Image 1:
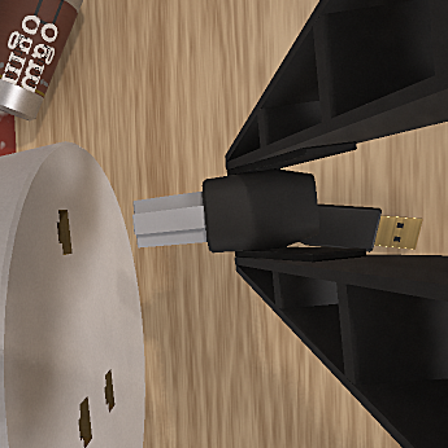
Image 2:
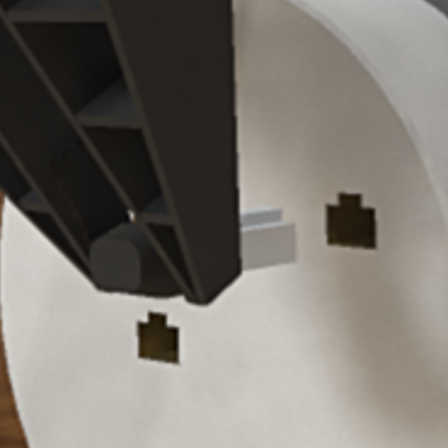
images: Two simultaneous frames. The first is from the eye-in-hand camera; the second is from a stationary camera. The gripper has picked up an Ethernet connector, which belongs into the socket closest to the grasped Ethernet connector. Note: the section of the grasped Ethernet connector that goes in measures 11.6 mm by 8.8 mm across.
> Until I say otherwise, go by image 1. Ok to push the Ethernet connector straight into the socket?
Yes. It's lined up and straight, so guide it straight in.
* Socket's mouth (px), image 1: (65, 232)
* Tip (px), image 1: (137, 224)
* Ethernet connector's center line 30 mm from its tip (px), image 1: (287, 207)
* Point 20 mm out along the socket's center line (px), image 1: (143, 223)
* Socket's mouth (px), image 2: (350, 226)
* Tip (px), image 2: (273, 239)
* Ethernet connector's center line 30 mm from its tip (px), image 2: (136, 262)
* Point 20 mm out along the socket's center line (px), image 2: (268, 240)
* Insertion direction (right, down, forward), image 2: [0.69, -0.04, 0.72]
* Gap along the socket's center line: 18.7 mm
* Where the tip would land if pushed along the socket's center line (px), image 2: (350, 227)
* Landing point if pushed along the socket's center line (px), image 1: (65, 232)
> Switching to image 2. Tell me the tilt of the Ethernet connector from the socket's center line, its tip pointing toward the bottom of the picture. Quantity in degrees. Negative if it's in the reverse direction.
0
